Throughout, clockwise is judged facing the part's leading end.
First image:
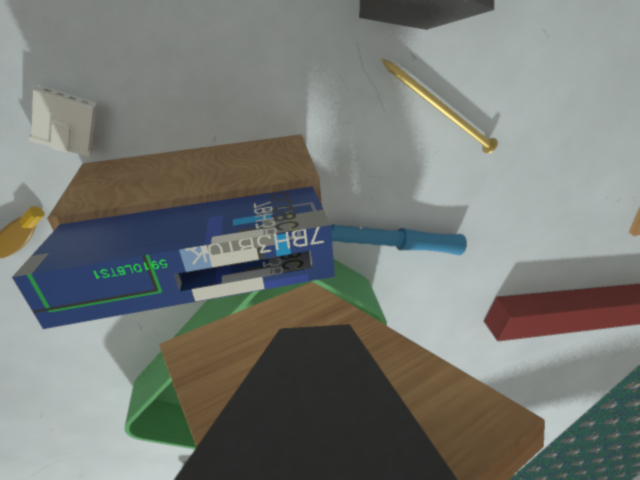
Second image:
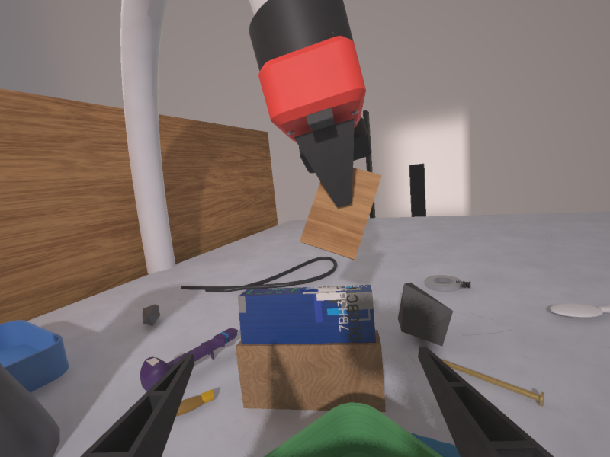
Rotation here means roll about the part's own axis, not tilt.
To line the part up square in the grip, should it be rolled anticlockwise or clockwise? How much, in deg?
clockwise, 5°
